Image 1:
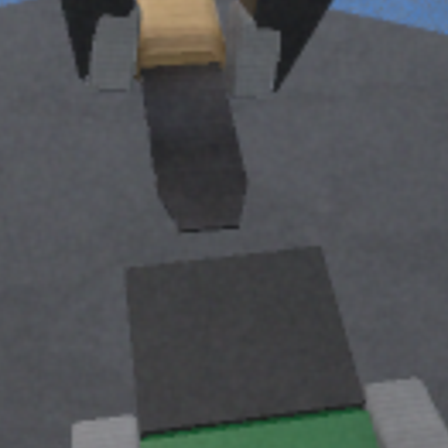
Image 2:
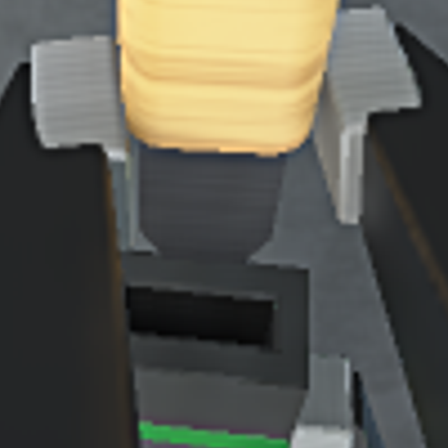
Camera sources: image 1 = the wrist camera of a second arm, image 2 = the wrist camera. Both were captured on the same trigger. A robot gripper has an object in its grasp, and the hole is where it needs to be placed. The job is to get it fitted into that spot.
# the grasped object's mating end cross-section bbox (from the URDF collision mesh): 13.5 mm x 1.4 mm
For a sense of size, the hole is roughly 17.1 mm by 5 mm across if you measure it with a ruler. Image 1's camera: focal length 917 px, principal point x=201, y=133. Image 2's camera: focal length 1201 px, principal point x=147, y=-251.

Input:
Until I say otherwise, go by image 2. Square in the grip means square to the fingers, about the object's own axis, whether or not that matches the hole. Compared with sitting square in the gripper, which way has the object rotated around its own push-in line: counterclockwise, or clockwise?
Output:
It has rotated clockwise, by 10 degrees.

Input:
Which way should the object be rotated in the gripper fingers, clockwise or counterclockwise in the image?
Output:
Counterclockwise

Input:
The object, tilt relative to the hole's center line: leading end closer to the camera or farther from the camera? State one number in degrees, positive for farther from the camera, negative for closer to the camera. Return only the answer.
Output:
-1

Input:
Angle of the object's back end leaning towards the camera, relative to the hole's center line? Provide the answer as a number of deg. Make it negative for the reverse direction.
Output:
-1

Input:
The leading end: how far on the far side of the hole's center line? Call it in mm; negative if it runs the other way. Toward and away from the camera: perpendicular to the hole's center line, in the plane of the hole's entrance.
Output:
2.2

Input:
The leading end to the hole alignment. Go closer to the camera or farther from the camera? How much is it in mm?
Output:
closer, 2.2 mm

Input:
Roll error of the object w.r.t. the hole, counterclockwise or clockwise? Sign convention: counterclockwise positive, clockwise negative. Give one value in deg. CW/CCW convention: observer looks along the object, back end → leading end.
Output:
2
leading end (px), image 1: x=210, y=229
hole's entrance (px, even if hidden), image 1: x=222, y=284
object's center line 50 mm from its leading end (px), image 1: x=170, y=14
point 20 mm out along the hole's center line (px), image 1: x=201, y=172
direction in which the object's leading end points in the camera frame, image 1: [0.14, 0.70, -0.70]
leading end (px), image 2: x=203, y=258
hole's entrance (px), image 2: x=198, y=314
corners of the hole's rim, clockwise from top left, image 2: x=126, y=283, x=275, y=299, x=273, y=346, x=121, y=329
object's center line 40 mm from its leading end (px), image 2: x=219, y=76
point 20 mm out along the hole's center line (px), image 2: x=204, y=248
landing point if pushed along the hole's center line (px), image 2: x=199, y=293
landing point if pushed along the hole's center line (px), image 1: x=221, y=294
